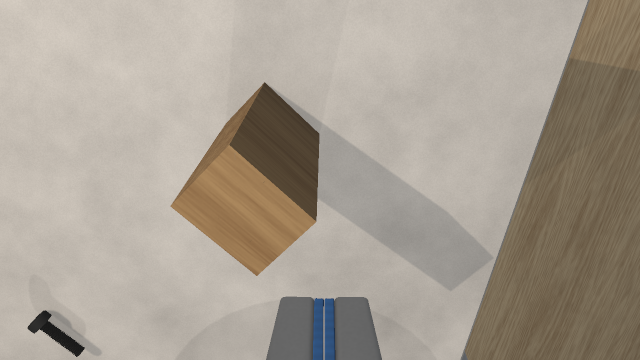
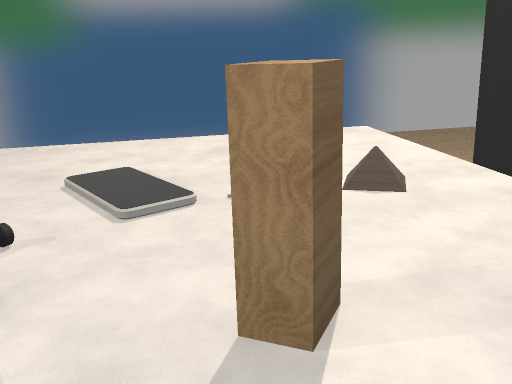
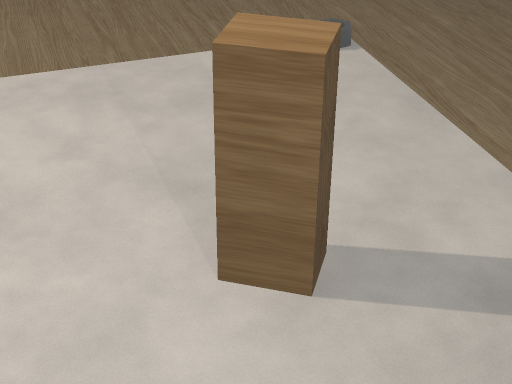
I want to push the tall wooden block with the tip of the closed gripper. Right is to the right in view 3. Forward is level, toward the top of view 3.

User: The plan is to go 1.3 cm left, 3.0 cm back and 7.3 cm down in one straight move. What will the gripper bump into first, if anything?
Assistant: Nothing
